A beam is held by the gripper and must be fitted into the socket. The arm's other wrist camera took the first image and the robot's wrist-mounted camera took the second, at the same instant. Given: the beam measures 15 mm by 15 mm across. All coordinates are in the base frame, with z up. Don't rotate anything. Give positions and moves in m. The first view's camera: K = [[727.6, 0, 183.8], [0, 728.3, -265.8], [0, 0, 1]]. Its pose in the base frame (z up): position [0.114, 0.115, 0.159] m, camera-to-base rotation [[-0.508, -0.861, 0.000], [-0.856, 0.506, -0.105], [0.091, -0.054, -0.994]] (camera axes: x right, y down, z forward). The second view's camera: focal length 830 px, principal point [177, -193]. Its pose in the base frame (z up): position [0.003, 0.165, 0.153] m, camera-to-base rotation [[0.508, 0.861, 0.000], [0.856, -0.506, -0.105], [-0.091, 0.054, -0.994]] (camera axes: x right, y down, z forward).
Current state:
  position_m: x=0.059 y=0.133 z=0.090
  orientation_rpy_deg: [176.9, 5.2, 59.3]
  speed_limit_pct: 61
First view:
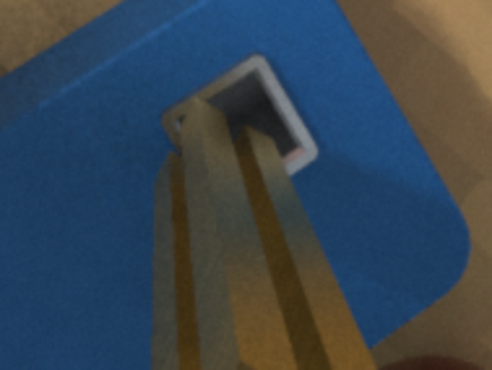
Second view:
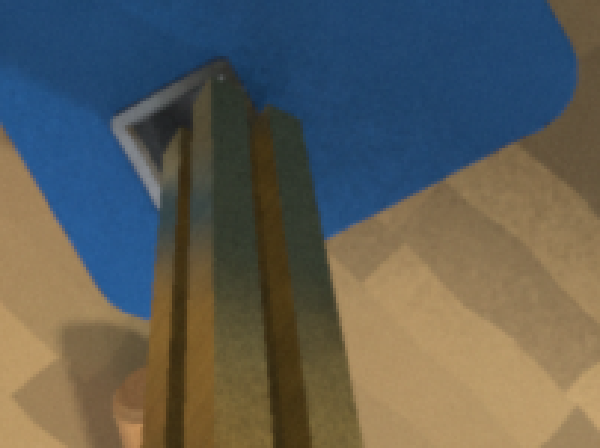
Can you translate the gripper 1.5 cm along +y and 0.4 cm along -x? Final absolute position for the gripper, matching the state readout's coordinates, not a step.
x=0.055 y=0.148 z=0.090
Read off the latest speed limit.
61%
